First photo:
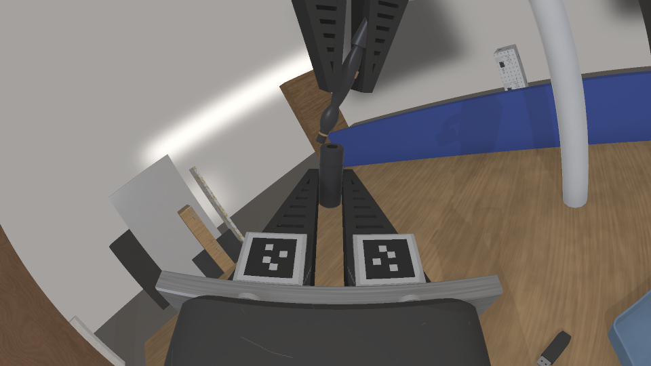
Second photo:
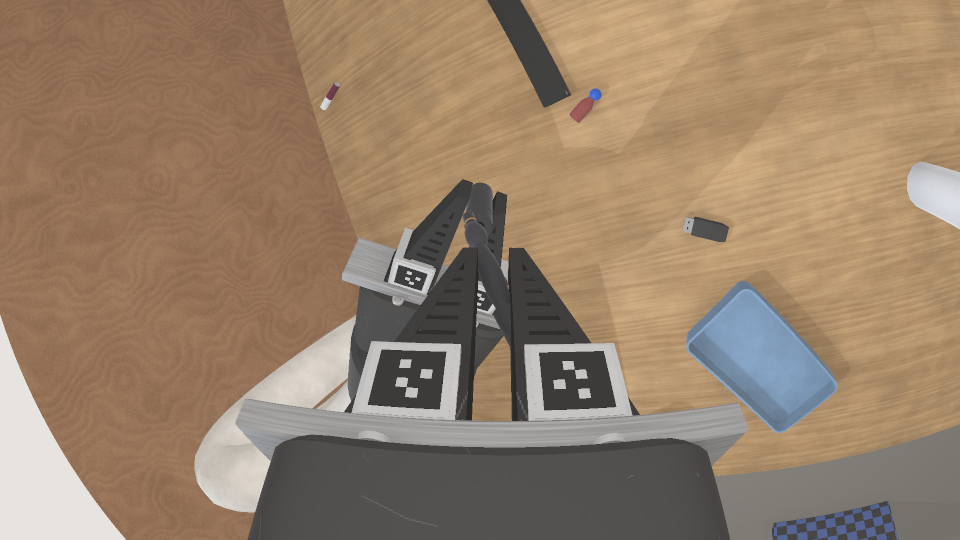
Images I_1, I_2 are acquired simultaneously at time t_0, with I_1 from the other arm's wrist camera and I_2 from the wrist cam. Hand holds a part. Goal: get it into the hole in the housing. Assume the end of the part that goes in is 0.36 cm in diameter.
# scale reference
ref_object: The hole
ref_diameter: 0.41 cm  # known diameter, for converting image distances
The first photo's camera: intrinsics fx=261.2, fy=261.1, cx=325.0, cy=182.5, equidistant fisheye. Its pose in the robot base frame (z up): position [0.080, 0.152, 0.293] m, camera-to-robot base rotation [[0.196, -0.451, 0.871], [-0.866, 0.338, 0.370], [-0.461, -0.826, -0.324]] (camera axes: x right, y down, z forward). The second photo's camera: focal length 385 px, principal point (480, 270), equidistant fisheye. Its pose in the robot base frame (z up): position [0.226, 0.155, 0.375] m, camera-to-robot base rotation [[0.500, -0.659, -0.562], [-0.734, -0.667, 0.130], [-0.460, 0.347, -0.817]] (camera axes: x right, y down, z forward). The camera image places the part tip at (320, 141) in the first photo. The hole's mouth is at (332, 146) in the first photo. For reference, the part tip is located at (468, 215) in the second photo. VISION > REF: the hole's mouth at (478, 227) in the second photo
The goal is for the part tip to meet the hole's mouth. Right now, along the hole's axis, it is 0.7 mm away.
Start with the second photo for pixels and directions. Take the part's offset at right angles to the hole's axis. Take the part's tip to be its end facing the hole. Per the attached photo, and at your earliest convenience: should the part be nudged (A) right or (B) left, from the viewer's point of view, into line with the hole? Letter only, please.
A

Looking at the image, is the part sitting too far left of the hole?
Yes

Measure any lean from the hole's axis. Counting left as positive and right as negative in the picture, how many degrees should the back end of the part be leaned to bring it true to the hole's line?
18°

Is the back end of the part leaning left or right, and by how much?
Right, 18°

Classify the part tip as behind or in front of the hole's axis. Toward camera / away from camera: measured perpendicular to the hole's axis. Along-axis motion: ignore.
in front

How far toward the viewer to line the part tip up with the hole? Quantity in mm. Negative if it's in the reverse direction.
-4

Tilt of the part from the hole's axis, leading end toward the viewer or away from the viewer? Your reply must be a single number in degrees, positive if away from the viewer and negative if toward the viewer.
-7

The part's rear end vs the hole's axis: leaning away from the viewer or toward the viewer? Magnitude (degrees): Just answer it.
away, 7 deg
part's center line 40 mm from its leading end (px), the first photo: (362, 38)
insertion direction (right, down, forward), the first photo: [-0.03, 0.89, 0.45]
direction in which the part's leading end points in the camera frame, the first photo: [-0.35, 0.81, 0.46]
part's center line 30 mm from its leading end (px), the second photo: (496, 289)
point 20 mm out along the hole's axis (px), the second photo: (475, 266)
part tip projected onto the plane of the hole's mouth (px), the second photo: (468, 214)
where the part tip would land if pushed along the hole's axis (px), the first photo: (320, 143)

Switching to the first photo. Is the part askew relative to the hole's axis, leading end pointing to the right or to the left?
left

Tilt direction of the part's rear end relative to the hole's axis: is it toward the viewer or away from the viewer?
toward

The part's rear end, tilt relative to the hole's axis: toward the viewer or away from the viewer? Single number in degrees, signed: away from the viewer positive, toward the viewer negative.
-3
